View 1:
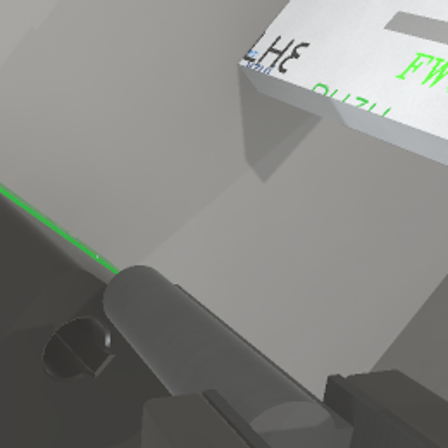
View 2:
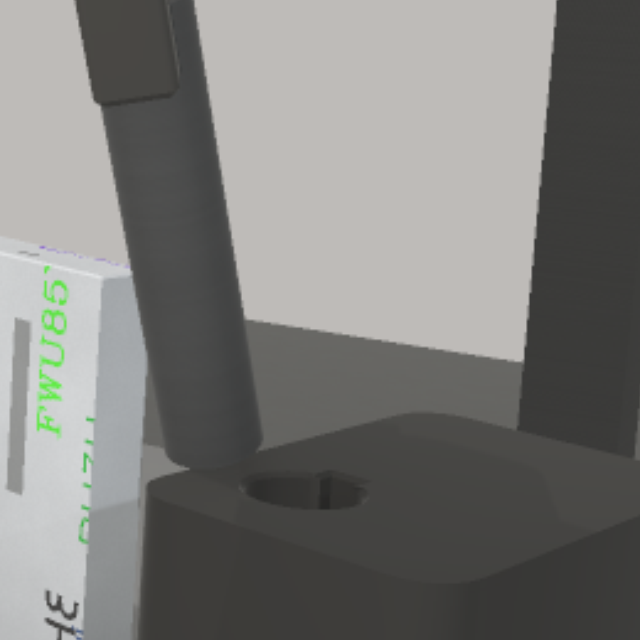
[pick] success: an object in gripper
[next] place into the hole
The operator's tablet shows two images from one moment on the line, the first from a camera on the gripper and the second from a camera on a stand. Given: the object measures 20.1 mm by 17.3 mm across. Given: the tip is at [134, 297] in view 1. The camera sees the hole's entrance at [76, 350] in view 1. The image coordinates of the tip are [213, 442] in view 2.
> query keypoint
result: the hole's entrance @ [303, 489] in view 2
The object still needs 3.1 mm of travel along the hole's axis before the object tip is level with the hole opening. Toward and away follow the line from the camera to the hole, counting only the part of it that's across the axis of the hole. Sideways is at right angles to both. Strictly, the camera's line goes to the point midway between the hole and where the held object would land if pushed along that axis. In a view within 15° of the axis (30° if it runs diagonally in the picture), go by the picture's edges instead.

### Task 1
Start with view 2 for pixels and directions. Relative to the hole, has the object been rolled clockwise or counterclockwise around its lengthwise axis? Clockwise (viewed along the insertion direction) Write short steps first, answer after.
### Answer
Across its tip, its midline runs from [164, 448] to [263, 435]
Matched to the hole, that would run from [176, 430] to [252, 453]
So it's rolled about 40° counterclockwise
=> counterclockwise
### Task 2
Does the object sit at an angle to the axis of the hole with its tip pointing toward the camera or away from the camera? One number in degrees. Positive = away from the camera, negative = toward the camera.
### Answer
16
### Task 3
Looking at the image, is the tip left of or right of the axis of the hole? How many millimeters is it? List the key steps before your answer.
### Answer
Tip at [213, 442], hole at [303, 489]
Gap along the axis ≈ 3.1 mm
Pushed straight in, it lands at [212, 459]
Its miss has a component of 92.9 px left
Scale that way ≈ 5.94 px/mm
Offset = 92.9 / 5.94 = 15.6 mm
=> left, 15.6 mm
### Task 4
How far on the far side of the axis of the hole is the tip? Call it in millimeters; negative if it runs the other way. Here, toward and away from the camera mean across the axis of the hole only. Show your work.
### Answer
View 2: tip at [213, 442], hole at [303, 489]
View 1: tip at [134, 297], hole at [76, 350]
Let g be the gap along the axis, d the offset away from view 2's camera, and s the offset to the right in view 2
s ≈ -15.6 mm
In view 2 it looks 6.7 mm out along the axis: 0.96 g + 0.28 d + 0.01 s = 6.7
In view 1 it looks 20.6 mm across the axis (right is positive): 0.76 d - 0.65 s = 20.6
Solving: g = 3.1 mm, d = 13.8 mm
=> 13.8
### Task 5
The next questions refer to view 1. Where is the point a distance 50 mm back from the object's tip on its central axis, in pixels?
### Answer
[211, 373]
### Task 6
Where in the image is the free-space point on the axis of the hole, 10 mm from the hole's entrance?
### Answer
[94, 369]
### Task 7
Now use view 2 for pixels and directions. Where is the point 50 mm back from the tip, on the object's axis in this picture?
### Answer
[167, 177]
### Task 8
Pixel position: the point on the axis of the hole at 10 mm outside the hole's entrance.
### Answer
[307, 430]
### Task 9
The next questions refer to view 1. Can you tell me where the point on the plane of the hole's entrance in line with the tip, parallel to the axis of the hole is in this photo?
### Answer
[128, 291]
